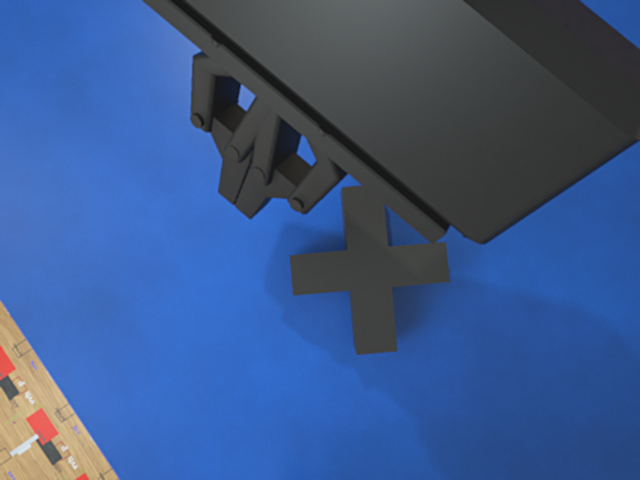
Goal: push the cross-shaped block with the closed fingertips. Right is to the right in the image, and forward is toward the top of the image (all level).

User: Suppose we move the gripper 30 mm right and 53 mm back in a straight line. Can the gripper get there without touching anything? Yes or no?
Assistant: Yes
